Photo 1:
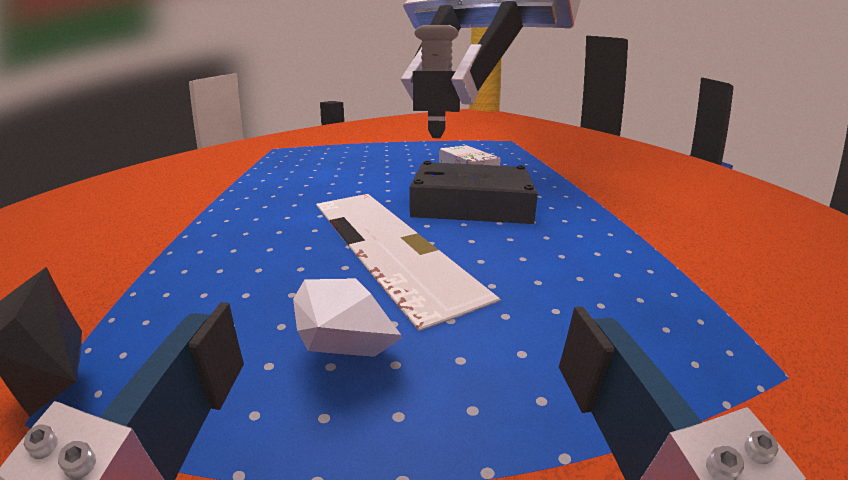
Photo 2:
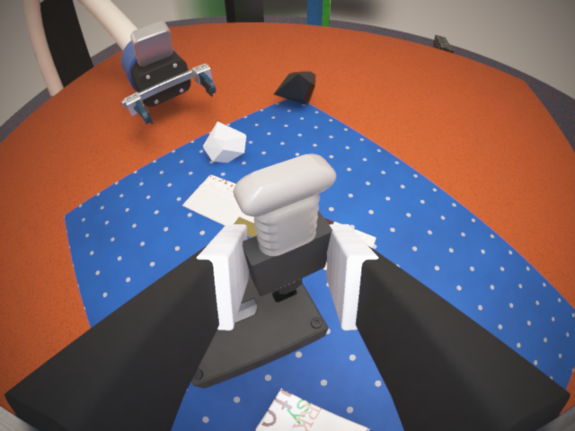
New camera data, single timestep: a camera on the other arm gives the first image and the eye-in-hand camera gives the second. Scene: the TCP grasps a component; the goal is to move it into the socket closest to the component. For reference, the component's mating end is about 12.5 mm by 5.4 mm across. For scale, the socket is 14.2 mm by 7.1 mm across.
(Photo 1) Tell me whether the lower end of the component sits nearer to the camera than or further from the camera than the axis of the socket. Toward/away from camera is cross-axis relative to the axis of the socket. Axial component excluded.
Further

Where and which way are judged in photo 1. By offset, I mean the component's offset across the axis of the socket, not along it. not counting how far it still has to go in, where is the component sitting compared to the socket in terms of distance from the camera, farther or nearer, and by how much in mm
farther, 8.8 mm

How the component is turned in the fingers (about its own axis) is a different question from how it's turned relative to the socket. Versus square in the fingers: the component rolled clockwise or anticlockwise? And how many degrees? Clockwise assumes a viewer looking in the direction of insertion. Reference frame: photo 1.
26° anticlockwise

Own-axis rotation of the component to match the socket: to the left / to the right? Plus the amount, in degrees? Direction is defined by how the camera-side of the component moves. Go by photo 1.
0°

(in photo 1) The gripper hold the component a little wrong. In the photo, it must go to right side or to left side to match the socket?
Left side
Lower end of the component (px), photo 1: (436, 137)
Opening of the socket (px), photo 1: (434, 173)
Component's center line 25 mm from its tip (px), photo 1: (436, 104)
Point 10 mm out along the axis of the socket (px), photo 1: (434, 160)
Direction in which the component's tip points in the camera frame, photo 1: [0.01, 0.90, 0.43]
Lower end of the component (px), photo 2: (289, 289)
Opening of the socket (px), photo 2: (284, 293)
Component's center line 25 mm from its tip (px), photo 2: (288, 267)
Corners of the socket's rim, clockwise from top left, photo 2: (271, 293), (292, 283), (297, 293), (276, 302)
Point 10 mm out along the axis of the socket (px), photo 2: (284, 286)
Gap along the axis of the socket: 24.8 mm
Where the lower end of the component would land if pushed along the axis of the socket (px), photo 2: (289, 305)
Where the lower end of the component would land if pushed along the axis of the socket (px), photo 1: (436, 169)

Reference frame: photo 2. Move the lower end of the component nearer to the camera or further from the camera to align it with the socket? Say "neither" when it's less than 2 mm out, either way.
Further

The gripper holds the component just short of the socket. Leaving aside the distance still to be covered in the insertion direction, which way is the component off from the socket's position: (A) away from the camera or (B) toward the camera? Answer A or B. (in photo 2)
B
